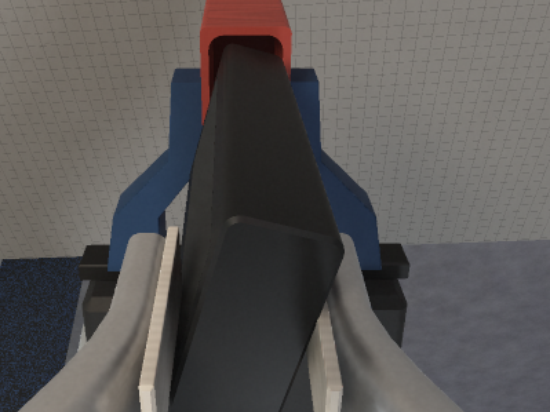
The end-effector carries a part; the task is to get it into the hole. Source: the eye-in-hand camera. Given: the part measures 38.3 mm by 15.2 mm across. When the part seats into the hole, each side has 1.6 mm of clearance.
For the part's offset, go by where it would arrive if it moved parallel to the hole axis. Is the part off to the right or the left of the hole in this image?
The left
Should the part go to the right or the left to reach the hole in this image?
The right
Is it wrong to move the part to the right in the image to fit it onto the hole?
No
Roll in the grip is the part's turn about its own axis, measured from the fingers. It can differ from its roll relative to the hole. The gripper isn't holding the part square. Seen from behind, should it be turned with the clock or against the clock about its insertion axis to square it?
It should be turned against the clock.
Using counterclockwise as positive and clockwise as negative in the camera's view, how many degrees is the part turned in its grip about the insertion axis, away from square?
-15.7°
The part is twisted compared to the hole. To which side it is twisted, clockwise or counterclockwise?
Clockwise
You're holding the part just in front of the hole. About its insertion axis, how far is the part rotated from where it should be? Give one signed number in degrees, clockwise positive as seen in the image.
+15.8°
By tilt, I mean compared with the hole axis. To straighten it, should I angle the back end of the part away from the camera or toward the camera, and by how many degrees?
Away from the camera, 2.2 degrees
